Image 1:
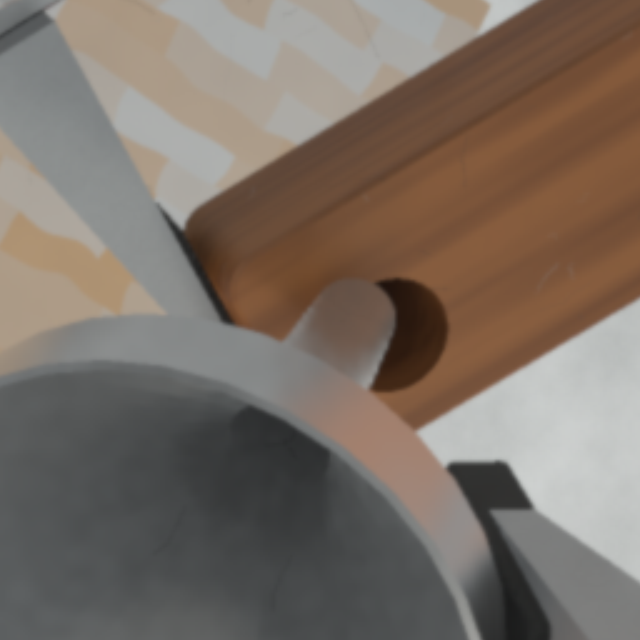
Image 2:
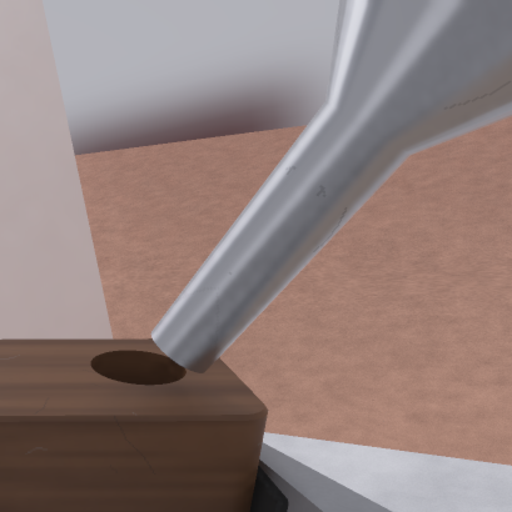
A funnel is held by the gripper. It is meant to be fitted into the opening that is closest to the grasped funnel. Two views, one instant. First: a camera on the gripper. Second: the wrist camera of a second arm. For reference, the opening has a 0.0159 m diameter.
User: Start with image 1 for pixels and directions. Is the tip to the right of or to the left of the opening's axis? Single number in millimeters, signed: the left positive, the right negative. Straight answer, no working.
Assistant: 7.3
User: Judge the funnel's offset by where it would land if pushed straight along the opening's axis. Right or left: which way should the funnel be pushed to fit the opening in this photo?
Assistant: It should be pushed to the right.
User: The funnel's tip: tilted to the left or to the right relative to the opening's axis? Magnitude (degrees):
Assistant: Right, 30°
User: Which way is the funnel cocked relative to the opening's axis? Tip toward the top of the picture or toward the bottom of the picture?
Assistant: Up
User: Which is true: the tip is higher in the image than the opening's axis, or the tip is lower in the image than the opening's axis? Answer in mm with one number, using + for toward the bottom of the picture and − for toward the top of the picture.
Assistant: -4.7
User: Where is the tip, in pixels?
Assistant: (354, 317)
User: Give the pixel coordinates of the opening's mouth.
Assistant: (390, 336)
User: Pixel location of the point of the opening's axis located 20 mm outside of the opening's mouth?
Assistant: (447, 385)
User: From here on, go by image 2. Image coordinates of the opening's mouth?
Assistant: (137, 366)
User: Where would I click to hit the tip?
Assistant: (178, 351)
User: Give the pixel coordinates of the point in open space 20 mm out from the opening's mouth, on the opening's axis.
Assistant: (150, 252)
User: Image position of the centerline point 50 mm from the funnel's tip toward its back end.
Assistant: (425, 58)
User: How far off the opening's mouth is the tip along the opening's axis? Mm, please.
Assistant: 5.8 mm
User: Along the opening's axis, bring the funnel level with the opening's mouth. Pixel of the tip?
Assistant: (174, 384)
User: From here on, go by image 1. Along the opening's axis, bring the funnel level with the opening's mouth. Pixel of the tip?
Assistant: (340, 304)
